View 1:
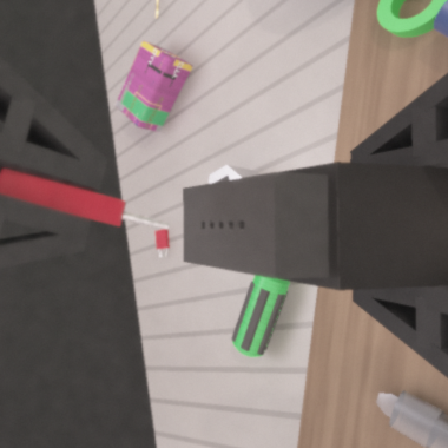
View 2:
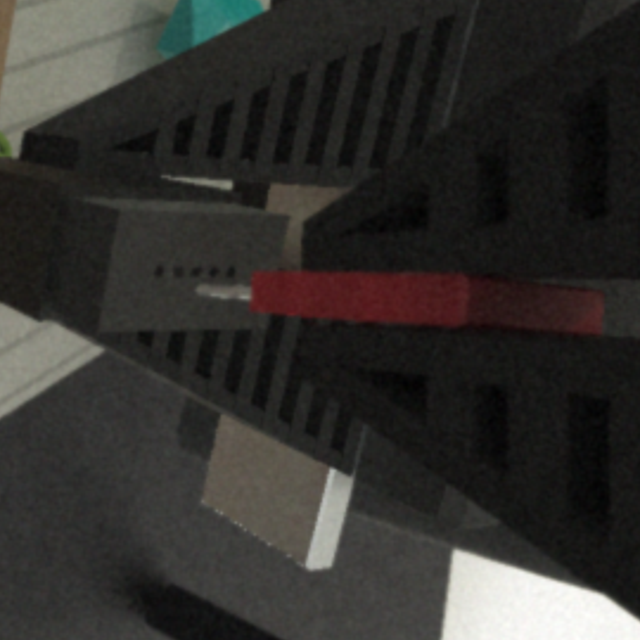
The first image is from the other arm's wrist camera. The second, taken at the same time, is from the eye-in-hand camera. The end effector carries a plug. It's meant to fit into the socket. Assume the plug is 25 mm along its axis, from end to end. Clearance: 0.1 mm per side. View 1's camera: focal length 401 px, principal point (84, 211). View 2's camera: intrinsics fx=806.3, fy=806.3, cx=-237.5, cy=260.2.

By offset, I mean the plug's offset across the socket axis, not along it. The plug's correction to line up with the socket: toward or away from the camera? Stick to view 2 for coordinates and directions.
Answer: Away

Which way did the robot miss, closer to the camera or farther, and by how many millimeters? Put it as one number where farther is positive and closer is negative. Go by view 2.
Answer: -3.6 mm

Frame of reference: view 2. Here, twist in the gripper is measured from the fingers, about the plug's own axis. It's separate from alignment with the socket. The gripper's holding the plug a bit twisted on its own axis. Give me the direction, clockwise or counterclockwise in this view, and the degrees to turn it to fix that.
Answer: Counterclockwise, 3°

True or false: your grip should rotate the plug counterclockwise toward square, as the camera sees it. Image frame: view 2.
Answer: True

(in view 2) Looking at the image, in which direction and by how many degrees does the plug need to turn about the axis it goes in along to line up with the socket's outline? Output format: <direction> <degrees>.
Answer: counterclockwise 4

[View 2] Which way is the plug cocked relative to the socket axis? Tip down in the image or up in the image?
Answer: Down

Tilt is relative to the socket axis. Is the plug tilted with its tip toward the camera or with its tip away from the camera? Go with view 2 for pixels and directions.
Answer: It's tilted 6° with its tip away from the camera.

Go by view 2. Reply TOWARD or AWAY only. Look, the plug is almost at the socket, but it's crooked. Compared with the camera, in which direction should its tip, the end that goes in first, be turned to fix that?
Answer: TOWARD
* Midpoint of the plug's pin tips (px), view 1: (154, 223)
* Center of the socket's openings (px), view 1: (220, 225)
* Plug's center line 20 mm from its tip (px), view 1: (30, 191)
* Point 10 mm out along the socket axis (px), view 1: (161, 224)
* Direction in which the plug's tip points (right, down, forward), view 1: [0.95, 0.25, 0.20]
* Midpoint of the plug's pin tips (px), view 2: (242, 293)
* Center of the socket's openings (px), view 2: (196, 272)
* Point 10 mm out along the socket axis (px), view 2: (275, 296)
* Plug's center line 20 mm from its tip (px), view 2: (463, 304)
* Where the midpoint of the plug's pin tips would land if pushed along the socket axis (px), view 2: (170, 270)
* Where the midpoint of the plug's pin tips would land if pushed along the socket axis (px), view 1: (207, 223)

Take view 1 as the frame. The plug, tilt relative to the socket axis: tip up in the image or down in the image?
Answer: Down

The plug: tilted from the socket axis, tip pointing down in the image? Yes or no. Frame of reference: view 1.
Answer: Yes
